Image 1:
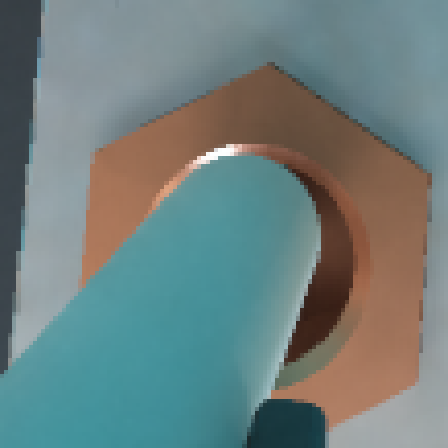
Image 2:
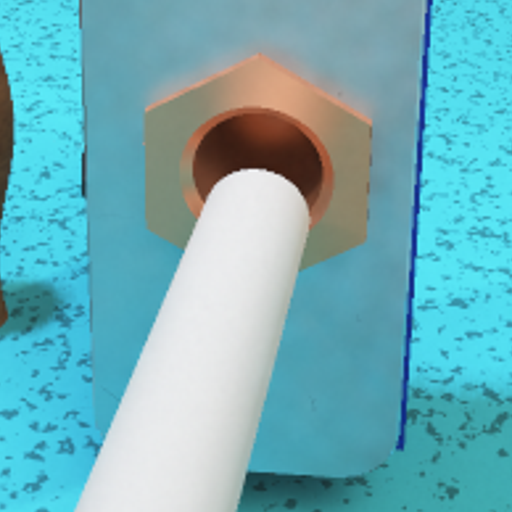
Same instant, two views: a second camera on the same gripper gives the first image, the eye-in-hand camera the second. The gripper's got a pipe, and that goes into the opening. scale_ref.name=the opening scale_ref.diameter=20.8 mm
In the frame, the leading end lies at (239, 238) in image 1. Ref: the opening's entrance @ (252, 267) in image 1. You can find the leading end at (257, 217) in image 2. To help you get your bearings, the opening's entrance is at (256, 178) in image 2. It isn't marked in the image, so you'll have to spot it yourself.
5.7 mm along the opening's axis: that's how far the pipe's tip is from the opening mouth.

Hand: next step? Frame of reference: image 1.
Swing the pipe's rear end 2° left, pivoting on its leading end. Move the pipe 3.7 mm down in the image. Then slide it straight in.

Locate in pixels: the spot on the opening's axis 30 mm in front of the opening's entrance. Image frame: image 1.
(207, 325)

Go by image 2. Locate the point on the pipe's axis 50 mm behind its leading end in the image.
(187, 421)

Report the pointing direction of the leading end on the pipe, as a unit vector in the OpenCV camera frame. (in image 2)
[0.10, -0.33, 0.94]

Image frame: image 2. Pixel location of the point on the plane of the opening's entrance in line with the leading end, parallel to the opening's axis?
(261, 199)

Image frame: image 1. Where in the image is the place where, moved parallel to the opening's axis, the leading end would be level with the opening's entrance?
(247, 229)
